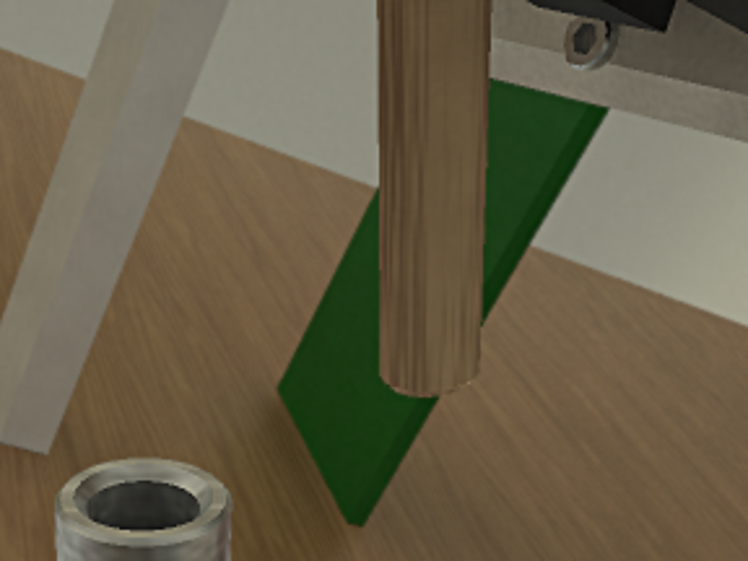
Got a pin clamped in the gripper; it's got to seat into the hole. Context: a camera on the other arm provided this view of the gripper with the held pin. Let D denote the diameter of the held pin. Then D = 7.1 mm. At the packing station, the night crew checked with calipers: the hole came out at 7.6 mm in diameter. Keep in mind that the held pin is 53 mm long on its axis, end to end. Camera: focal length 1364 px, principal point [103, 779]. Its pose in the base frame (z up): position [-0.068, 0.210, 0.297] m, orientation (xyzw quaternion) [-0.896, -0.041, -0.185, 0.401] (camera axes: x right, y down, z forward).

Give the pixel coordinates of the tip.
[429, 382]

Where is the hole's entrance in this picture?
[143, 496]

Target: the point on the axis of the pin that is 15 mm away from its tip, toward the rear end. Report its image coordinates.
[432, 169]

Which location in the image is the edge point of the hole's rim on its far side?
[149, 469]

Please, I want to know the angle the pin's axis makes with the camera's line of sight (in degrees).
68.5

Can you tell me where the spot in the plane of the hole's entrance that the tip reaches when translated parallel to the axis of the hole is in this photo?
[428, 388]

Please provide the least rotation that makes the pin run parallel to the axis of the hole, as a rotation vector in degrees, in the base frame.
[3, 6, 1]

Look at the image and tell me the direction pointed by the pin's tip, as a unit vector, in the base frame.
[0.47, -0.11, -0.87]

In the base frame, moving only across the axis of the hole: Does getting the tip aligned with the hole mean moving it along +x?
No

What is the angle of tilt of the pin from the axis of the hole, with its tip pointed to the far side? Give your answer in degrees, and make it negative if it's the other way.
-2.1

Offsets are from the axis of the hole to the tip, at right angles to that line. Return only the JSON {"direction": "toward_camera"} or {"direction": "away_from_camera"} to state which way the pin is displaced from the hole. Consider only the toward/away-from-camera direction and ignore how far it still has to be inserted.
{"direction": "away_from_camera"}

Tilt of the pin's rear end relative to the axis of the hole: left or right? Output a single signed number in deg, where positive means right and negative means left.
-6.8

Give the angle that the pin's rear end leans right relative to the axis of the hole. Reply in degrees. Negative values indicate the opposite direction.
-6.8
